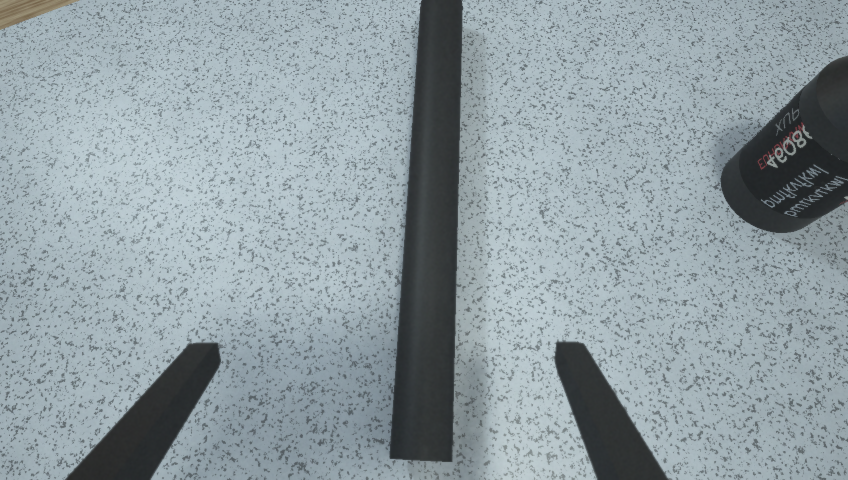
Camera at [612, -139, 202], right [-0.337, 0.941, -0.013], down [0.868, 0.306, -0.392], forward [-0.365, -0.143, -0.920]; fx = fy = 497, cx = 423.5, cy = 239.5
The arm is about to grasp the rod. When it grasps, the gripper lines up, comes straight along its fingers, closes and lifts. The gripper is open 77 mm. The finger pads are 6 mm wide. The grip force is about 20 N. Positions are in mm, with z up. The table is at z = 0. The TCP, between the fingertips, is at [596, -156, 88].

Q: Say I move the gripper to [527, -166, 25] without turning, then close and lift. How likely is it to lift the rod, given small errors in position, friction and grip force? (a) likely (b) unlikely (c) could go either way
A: b

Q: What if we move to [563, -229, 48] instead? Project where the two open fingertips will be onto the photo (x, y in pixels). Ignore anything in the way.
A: [123, 213] and [343, 212]

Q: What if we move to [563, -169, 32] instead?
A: [290, 282] and [504, 281]

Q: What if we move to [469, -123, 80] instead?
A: [503, 24] and [740, 21]

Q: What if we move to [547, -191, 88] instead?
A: [192, 139] and [471, 137]

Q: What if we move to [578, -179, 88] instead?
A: [170, 253] and [479, 252]

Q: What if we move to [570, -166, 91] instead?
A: [228, 236] and [543, 235]

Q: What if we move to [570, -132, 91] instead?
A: [355, 281] and [682, 280]
